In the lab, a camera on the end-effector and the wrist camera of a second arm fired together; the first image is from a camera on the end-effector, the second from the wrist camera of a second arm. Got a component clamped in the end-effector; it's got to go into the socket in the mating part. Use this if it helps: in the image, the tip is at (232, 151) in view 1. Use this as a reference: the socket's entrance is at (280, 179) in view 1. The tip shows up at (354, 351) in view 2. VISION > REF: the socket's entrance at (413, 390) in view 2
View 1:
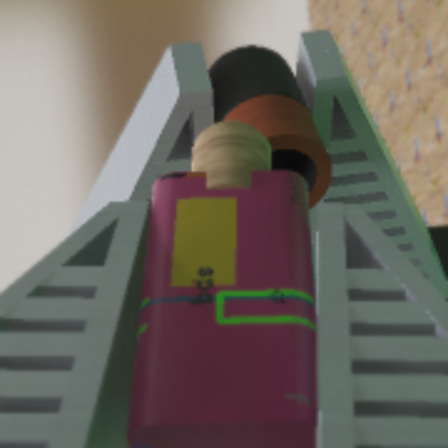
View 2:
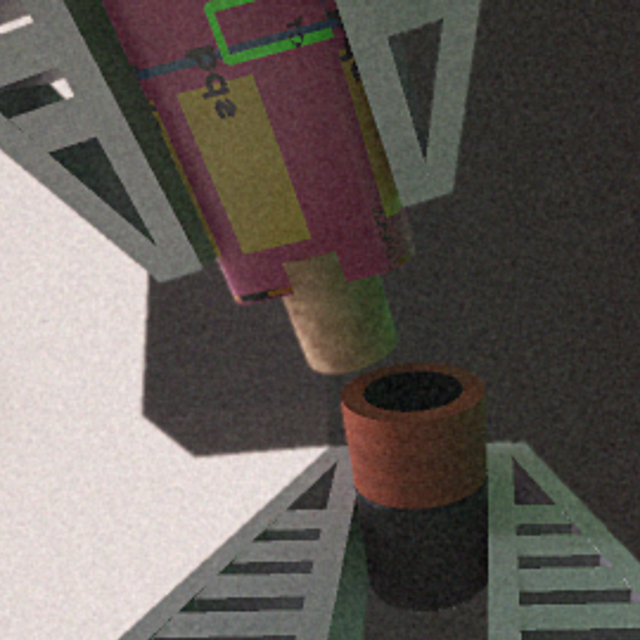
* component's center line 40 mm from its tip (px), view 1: (227, 422)
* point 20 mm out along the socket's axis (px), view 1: (316, 280)
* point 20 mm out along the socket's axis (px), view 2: (392, 170)
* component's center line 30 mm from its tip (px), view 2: (233, 13)
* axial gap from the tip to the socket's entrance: 1.6 mm
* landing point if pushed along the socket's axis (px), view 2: (356, 365)
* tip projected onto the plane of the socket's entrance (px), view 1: (230, 143)
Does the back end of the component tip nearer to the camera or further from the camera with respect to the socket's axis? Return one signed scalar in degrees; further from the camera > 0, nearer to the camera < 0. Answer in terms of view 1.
1
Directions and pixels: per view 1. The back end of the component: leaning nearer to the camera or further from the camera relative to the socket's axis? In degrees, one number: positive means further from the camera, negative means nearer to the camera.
1
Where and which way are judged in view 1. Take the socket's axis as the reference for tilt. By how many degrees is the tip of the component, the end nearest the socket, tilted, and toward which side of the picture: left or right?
12° to the right
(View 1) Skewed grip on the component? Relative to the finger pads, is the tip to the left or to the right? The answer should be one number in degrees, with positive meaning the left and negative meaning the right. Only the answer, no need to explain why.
3
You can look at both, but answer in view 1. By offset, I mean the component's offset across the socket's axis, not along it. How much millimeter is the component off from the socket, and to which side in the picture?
4.9 mm to the left
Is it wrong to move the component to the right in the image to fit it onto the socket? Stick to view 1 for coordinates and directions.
No
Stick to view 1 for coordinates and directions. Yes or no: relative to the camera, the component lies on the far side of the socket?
No
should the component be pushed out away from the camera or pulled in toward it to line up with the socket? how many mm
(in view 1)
pushed out away from the camera, 8.3 mm
